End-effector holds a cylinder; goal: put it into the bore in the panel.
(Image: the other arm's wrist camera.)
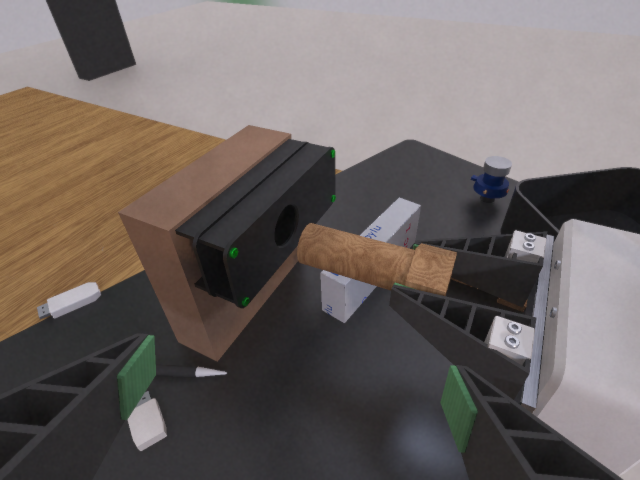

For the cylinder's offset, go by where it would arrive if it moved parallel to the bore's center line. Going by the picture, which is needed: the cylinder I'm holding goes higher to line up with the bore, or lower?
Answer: higher
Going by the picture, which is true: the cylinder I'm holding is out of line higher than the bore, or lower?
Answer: lower
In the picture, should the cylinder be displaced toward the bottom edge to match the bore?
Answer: No
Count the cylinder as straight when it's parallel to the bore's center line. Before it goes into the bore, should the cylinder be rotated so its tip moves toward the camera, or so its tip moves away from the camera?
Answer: It should be rotated so its tip moves away from the camera.
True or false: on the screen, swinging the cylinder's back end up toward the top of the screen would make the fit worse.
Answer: True
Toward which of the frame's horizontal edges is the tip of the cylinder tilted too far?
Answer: Toward the bottom edge
